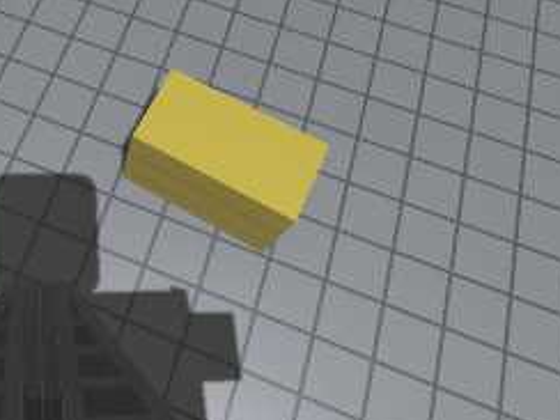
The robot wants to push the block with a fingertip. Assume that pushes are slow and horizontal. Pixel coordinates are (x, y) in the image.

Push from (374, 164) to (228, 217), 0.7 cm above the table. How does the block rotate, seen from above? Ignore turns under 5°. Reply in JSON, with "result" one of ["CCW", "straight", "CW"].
{"result": "CW"}
